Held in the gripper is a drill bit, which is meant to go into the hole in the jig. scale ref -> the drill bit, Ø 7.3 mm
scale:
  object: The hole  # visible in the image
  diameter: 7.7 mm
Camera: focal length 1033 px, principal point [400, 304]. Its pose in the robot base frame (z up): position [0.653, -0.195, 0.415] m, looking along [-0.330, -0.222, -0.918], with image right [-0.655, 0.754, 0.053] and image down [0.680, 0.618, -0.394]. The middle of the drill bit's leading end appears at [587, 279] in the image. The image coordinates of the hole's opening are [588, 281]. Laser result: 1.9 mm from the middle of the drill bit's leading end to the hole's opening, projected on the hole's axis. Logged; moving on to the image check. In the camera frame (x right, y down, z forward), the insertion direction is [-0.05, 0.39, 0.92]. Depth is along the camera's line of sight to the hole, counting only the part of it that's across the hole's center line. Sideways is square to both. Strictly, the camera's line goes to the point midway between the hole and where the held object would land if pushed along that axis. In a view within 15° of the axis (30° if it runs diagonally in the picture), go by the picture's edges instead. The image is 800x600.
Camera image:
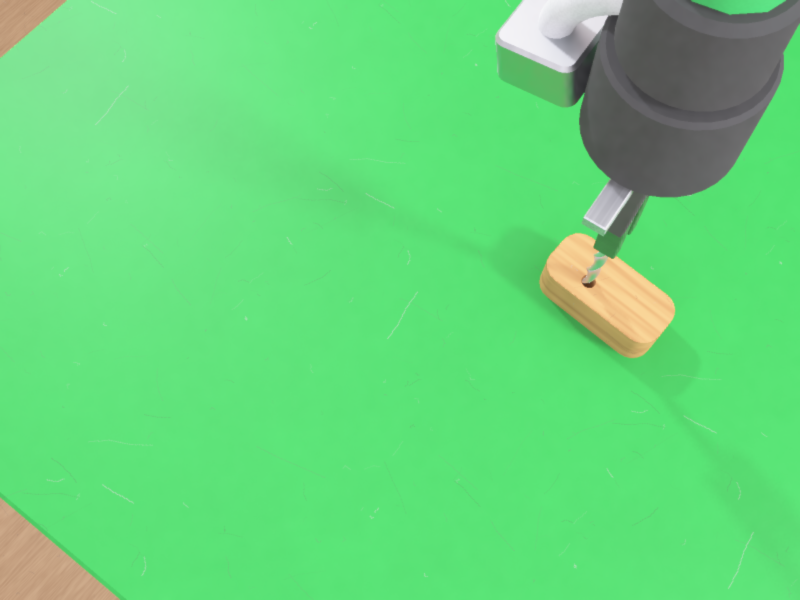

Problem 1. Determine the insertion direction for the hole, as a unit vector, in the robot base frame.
[0.00, 0.00, -1.00]
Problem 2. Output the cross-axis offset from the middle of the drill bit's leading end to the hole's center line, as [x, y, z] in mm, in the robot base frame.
[-0.3, 0.7, 0.0]
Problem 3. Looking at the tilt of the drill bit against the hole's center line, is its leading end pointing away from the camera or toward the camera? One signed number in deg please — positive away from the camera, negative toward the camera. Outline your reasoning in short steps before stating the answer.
If it were straight, the drill bit would be seen about 28° from end-on
It's seen about 23° from end-on
Its rear end leans 28 - 23 = 5° toward the camera, so its leading end points away from the camera
Answer: 5
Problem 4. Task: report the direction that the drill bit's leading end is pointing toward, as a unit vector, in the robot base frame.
[-0.08, -0.02, -1.00]
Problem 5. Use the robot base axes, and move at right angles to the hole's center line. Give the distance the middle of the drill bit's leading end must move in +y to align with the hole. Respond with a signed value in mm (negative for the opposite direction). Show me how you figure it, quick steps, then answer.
Move right ≈ 0.8 mm, along [-0.21, 0.98, 0.00]
Move away from the camera ≈ 0.2 mm, along [-0.98, -0.21, 0.00]
y: 0.8 × 0.98 + 0.2 × -0.21 = 0.7 mm
Answer: 0.7
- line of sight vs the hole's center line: 28°
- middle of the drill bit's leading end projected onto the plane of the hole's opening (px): [587, 280]
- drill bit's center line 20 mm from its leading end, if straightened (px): [596, 262]
